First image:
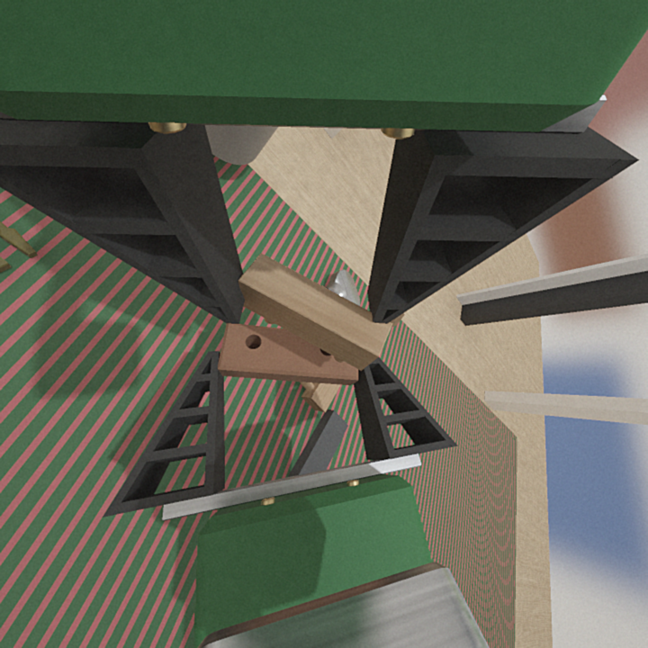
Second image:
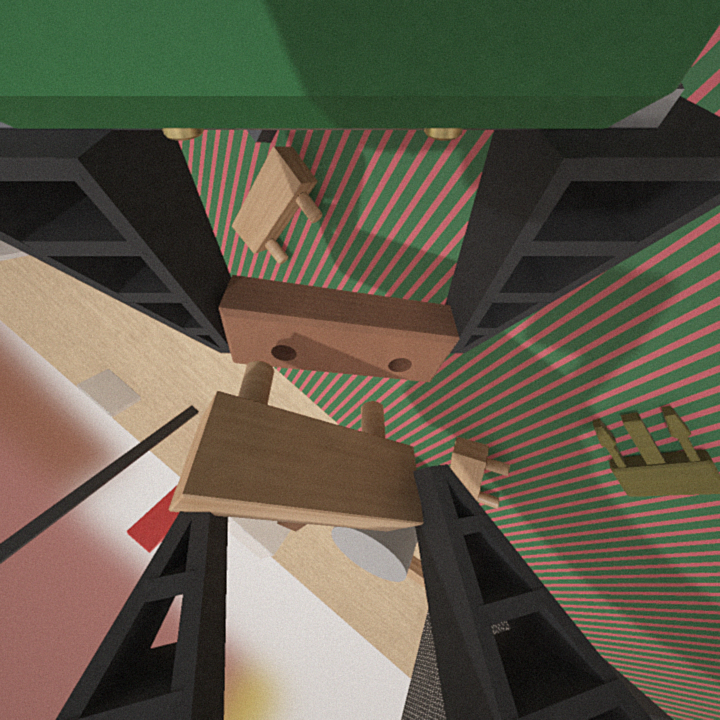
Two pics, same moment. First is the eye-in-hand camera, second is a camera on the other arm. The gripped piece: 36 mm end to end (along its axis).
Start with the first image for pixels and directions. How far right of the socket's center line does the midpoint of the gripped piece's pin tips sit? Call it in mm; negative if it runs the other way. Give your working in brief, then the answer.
Leading end at [305, 336], socket at [291, 345]
Gap along the axis ≈ 11.3 mm
Pushed straight in, it lands at [303, 344]
Its miss has a component of 11.3 px right
Scale that way ≈ 1.87 px/mm
Offset = 11.3 / 1.87 = 6.0 mm
Answer: 6.0

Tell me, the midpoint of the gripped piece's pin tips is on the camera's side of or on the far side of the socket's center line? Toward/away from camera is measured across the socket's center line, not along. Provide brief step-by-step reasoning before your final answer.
The first image: leading end at [305, 336], socket at [291, 345]
The second image: leading end at [322, 388], socket at [343, 359]
Let g be the gap along the axis, d the offset away from the first image's camera, and s the offset to the right in the first image
s ≈ 6.0 mm
In the first image it looks 5.7 mm out along the axis: 0.33 g + 0.94 d - 0.06 s = 5.7
In the second image it looks 9.3 mm out along the axis: 0.79 g + 0.59 d - 0.18 s = 9.3
Solving: g = 11.3 mm, d = 2.5 mm
Answer: Far side

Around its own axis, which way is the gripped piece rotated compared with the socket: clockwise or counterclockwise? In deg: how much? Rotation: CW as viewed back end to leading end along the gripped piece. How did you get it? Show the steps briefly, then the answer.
Across its leading end, its midline runs from [265, 314] to [346, 359]
Matched to the socket, that would run from [258, 331] to [350, 341]
So it's rolled about 25° clockwise
Answer: Clockwise, 25°

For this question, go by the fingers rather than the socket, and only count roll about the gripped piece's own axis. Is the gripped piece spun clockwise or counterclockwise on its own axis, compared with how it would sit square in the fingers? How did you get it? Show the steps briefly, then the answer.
Across its leading end, its midline runs from [265, 314] to [346, 359]
Square in the fingers, that would run from [258, 332] to [350, 340]
So it's rolled about 26° clockwise
Answer: Clockwise
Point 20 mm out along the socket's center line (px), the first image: [294, 331]
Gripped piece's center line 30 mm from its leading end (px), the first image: [315, 309]
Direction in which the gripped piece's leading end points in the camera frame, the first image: [-0.18, 0.40, 0.90]
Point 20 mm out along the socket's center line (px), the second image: [342, 413]
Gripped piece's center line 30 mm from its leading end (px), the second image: [314, 491]
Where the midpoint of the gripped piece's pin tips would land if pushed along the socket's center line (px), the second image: [324, 359]

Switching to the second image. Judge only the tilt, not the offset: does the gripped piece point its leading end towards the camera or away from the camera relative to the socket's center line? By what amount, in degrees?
0°
